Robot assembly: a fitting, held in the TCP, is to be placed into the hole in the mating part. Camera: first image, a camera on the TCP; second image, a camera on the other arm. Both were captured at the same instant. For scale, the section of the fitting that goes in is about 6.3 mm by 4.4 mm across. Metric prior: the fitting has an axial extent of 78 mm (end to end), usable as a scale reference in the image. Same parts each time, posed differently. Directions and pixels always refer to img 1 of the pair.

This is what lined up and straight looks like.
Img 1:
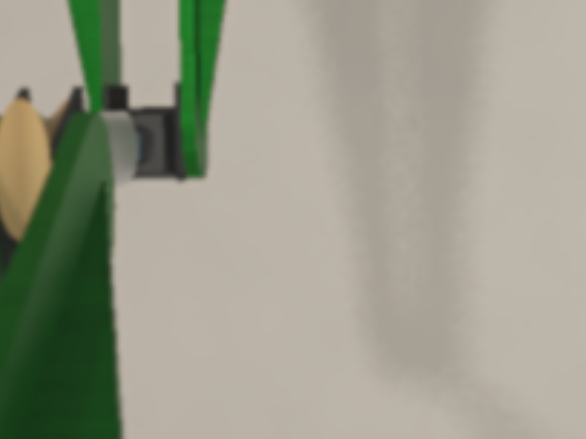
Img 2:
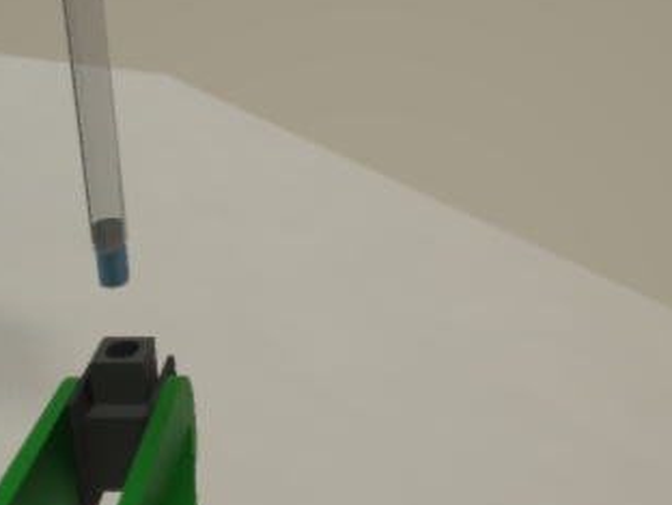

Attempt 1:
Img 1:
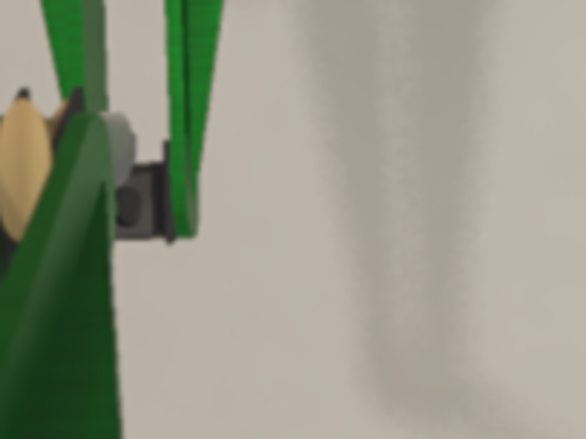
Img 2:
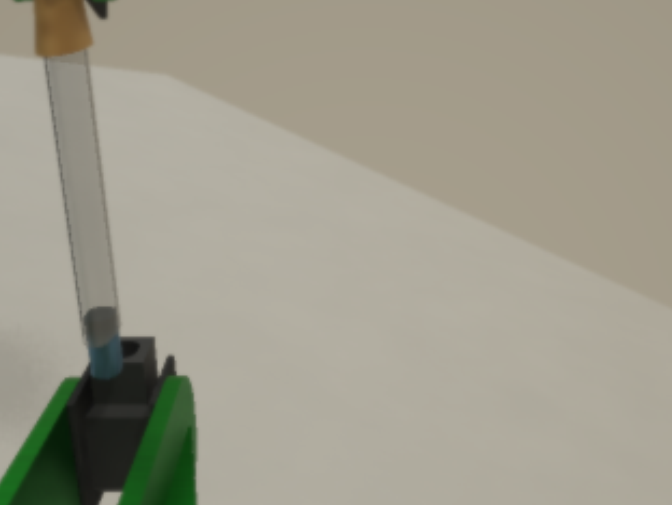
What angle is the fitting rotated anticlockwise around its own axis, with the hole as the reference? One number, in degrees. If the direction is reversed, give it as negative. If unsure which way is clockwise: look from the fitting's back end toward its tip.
-2

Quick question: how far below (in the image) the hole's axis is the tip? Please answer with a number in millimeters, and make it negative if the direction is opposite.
-10.3
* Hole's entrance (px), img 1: [126, 206]
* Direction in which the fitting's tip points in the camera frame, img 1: [-0.04, 0.01, 1.00]

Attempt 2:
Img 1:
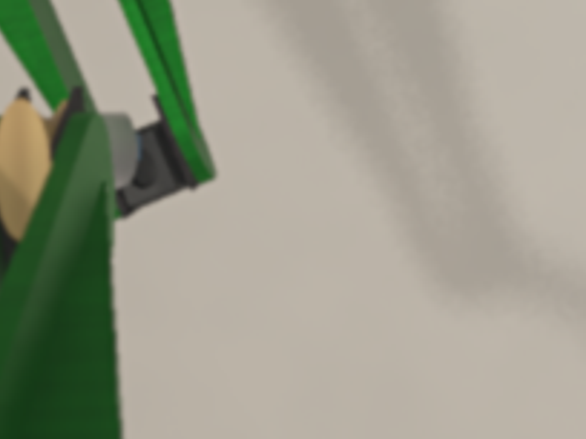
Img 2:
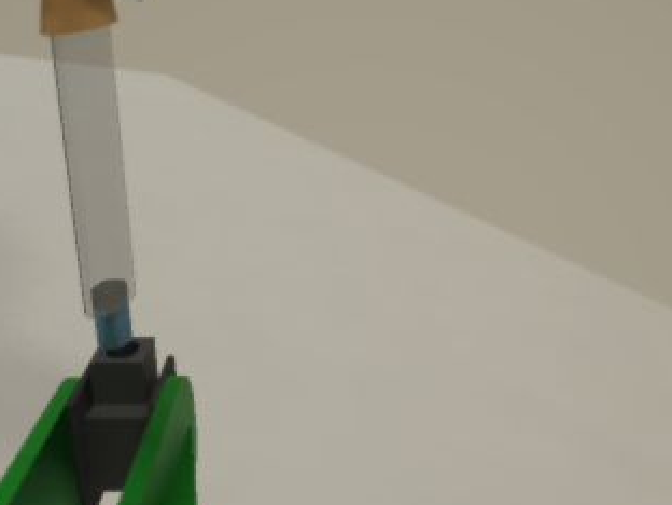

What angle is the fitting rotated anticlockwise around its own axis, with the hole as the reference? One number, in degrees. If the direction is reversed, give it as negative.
-21

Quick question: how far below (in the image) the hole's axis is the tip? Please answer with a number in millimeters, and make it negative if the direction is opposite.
-3.9
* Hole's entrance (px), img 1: [140, 168]
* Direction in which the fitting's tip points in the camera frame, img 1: [-0.03, 0.01, 1.00]

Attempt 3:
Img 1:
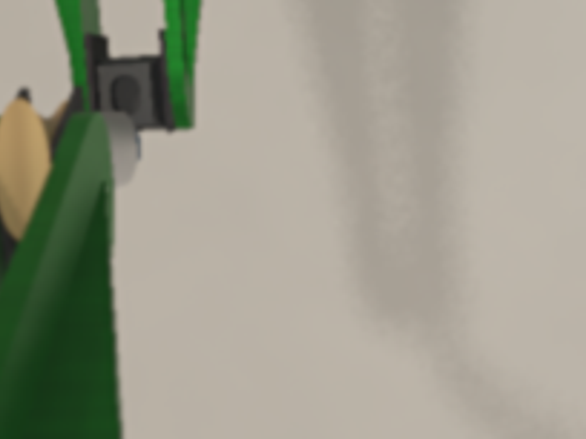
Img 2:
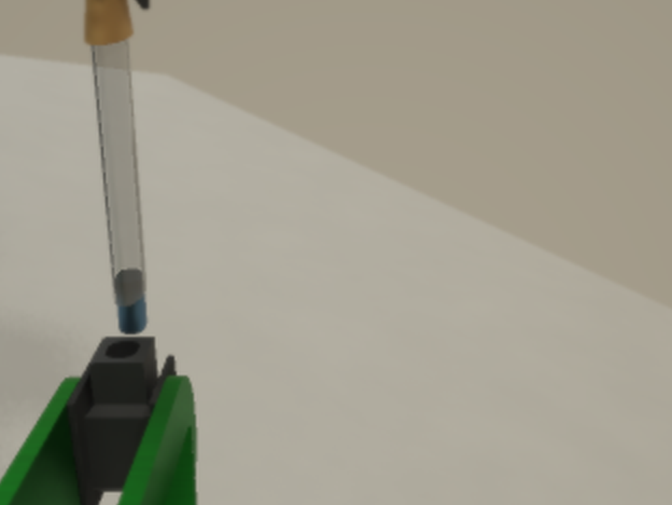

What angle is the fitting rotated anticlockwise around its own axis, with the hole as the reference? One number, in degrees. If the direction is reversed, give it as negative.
-1

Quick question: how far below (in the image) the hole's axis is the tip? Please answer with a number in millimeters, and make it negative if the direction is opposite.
+8.9
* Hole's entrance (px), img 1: [125, 95]
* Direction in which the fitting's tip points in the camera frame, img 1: [-0.03, 0.01, 1.00]

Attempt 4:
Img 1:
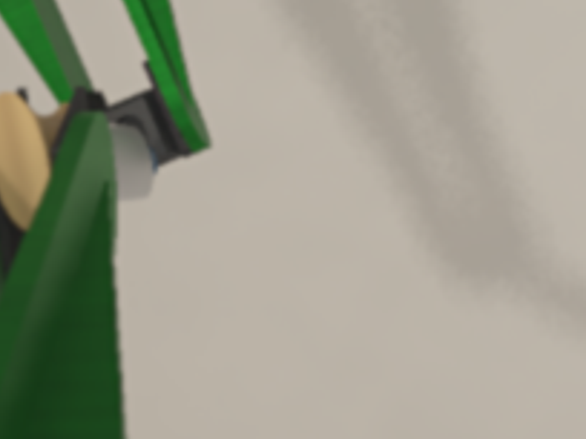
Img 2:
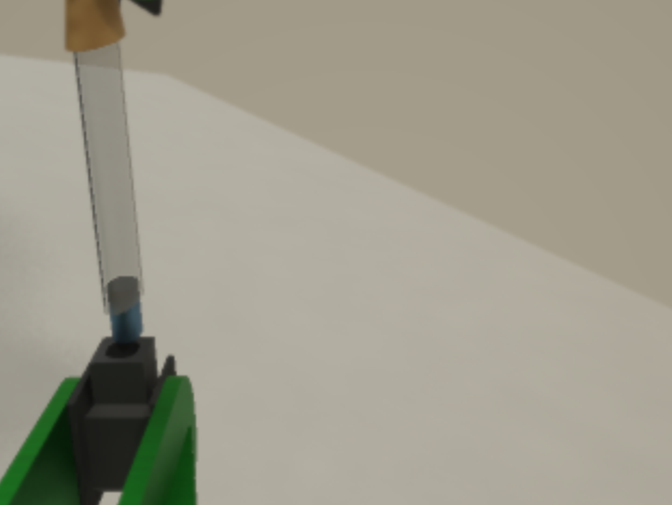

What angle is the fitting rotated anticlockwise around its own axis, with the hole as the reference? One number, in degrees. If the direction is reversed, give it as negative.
-11

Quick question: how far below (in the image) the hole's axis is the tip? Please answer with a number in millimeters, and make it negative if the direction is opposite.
+4.8
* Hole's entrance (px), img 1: [131, 134]
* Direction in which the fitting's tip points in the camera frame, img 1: [0.01, 0.06, 1.00]

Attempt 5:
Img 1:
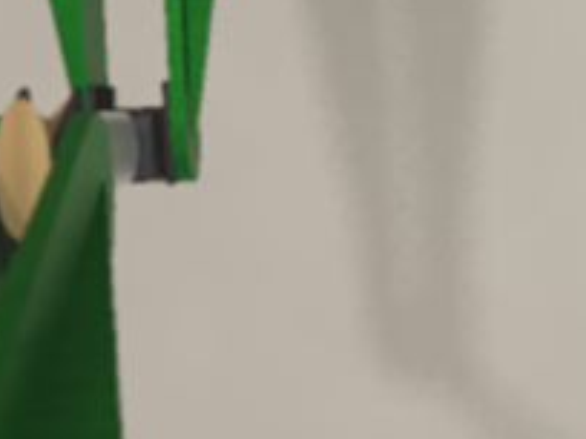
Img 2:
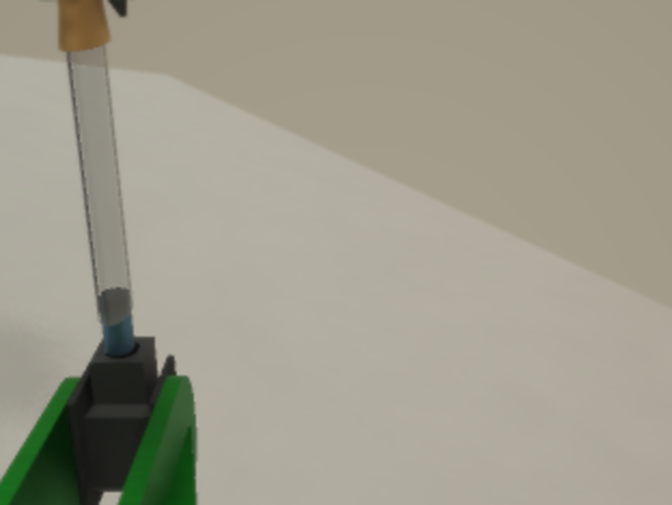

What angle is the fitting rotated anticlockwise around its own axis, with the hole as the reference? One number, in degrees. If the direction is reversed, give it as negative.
-1

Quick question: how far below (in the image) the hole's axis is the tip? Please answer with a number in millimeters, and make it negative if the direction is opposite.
0.0
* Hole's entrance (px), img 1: [126, 147]
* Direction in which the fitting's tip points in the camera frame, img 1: [-0.03, 0.01, 1.00]
